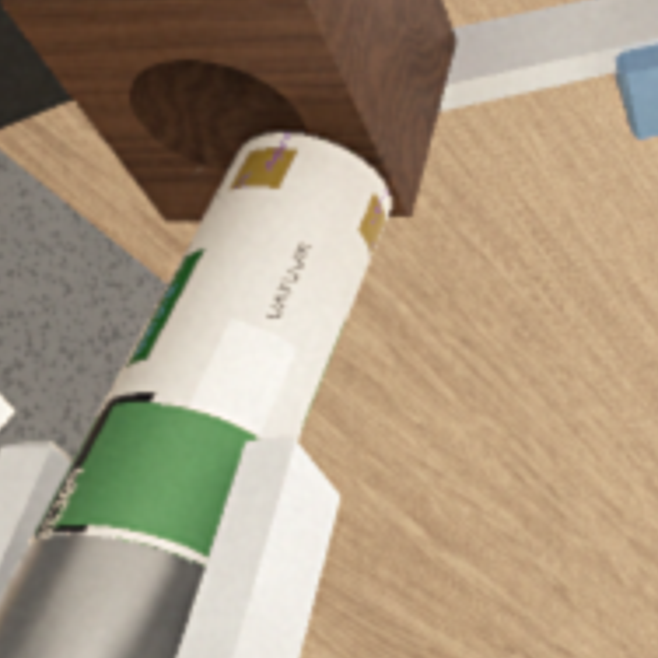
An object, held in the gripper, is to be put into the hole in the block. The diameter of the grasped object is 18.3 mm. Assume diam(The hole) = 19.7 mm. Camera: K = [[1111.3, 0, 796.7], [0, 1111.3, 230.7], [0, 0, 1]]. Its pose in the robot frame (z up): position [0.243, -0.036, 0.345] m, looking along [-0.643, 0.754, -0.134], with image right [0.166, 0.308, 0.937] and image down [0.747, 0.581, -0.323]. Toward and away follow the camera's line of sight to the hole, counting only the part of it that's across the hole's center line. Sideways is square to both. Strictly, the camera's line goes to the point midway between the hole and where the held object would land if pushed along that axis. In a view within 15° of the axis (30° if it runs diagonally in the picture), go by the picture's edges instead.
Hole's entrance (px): (220, 119)
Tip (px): (315, 184)
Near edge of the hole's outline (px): (236, 68)
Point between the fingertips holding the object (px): (182, 461)
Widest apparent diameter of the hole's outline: 184 px
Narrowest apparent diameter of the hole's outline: 101 px
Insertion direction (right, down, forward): [-0.01, -0.79, 0.61]
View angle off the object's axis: 54°
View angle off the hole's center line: 52°
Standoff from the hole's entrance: 4.4 mm
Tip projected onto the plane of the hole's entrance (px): (324, 157)

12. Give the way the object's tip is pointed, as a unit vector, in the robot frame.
[-0.97, 0.06, 0.22]

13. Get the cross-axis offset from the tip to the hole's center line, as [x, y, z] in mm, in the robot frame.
[-1.2, -9.7, -7.4]

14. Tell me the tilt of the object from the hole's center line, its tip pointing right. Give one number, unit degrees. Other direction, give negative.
+5

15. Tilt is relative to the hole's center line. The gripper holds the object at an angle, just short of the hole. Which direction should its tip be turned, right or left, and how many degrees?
Left, 5 degrees

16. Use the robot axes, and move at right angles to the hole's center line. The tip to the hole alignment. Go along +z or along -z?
-z

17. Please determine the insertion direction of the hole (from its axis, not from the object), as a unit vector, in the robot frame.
[-0.99, 0.00, 0.16]

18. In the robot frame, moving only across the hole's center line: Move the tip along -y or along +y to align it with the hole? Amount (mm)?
9.7 mm -y
